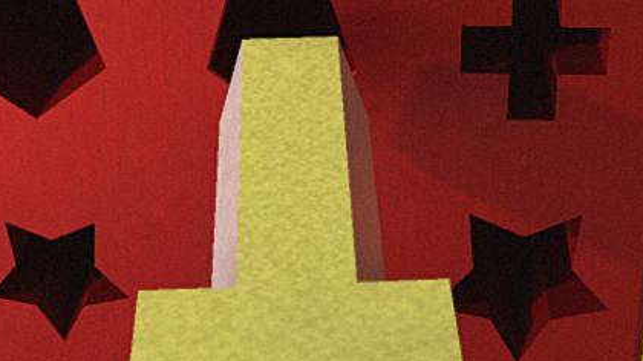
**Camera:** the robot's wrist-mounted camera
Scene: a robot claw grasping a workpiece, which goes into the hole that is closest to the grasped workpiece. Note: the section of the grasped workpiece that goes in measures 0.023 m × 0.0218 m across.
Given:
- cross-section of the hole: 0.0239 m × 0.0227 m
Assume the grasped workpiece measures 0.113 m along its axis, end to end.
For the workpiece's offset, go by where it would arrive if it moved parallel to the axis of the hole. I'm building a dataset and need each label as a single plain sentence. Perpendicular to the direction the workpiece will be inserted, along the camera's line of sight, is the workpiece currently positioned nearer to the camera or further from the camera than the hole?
It is positioned further from the camera.

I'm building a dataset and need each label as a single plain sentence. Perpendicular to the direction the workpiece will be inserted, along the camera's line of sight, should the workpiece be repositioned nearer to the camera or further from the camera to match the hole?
It should be repositioned nearer to the camera.

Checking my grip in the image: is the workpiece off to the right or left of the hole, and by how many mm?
Right, 3.3 mm

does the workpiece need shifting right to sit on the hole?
no

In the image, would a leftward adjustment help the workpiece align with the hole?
Yes

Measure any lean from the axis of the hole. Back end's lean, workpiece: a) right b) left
a

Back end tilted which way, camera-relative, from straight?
Away from the camera.
